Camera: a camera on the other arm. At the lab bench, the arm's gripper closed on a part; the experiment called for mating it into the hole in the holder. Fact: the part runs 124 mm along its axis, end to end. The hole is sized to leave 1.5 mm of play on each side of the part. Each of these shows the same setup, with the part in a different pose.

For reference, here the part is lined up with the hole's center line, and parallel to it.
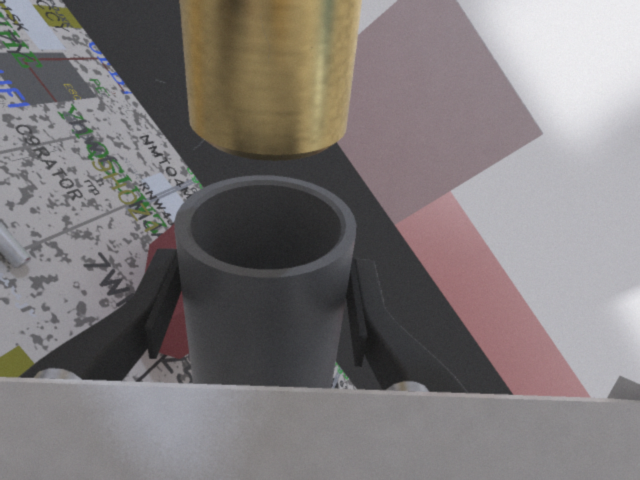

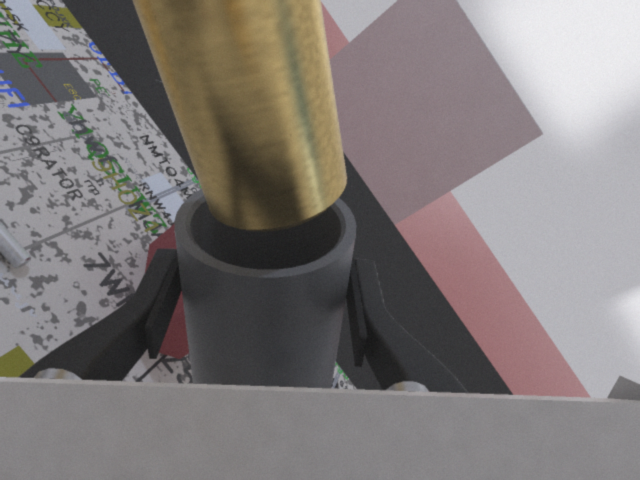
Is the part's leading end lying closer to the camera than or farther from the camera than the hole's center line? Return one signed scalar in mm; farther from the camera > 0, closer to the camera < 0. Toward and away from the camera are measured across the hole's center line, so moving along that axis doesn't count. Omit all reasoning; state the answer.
+0.5
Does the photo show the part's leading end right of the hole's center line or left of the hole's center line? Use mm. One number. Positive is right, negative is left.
+2.2
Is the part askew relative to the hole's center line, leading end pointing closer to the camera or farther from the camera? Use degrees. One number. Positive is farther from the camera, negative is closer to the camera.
+0.2
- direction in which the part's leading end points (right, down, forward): [0.16, 0.78, 0.60]
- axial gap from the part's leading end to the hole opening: 4.9 mm

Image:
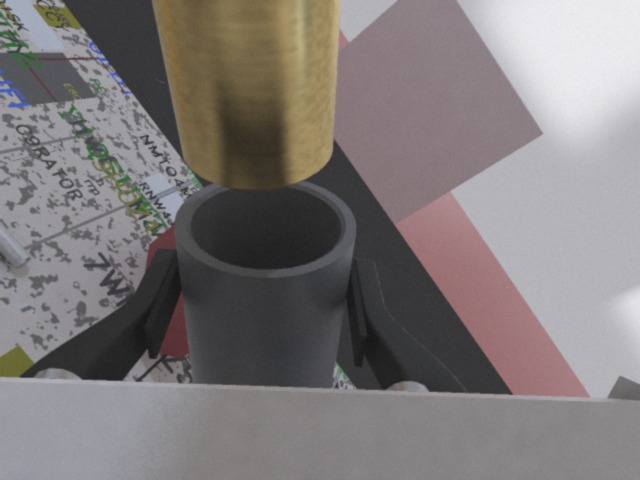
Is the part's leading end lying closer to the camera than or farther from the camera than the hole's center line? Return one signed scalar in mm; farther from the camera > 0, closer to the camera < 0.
+1.1
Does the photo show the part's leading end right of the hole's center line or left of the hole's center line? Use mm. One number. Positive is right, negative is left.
-1.6
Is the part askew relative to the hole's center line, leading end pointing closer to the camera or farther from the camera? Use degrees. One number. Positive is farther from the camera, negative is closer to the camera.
+6.8
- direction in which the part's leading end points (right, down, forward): [-0.03, 0.73, 0.68]
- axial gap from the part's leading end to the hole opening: 13.2 mm

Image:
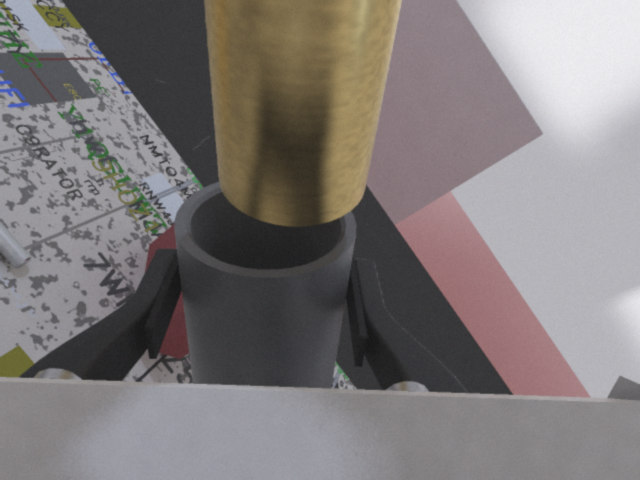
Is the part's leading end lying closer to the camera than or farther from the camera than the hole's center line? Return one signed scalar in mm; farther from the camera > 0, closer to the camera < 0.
-1.0
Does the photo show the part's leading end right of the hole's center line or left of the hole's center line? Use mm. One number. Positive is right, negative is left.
+4.5
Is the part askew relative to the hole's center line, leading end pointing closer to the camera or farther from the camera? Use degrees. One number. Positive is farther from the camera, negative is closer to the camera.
+8.8
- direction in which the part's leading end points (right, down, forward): [-0.08, 0.70, 0.70]
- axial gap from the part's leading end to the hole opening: 8.4 mm

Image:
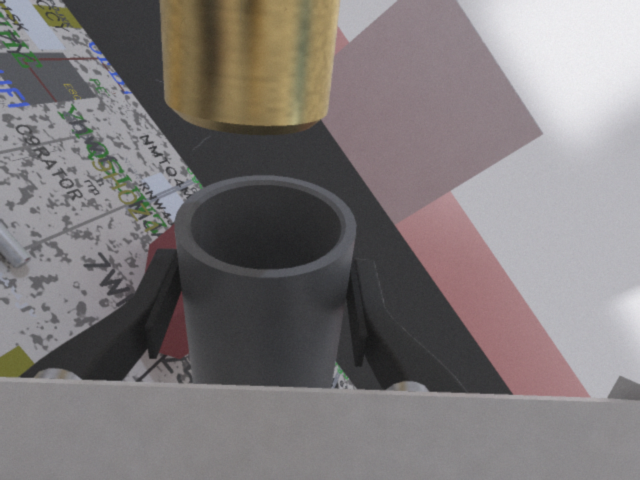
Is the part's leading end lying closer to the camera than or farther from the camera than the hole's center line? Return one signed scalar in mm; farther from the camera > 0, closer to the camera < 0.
-0.4
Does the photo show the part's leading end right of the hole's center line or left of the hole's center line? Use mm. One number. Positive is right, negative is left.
-3.6
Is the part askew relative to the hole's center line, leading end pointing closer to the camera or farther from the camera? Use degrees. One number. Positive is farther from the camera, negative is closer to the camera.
-7.3
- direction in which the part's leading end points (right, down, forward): [-0.10, 0.87, 0.48]
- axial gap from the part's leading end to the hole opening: 21.0 mm

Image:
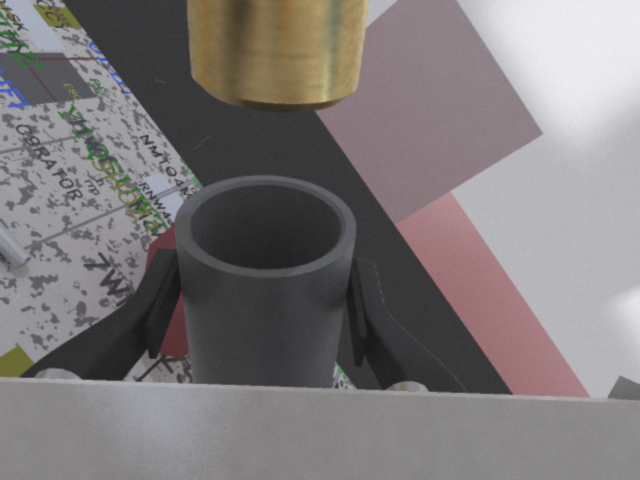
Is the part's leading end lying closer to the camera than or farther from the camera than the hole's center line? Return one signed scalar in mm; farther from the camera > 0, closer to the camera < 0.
-0.3
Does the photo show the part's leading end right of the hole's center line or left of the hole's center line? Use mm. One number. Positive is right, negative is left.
+0.9
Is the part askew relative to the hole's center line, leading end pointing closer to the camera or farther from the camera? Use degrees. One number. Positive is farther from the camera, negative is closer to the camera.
-1.1
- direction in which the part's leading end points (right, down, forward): [-0.09, 0.82, 0.57]
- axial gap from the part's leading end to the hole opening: 25.8 mm
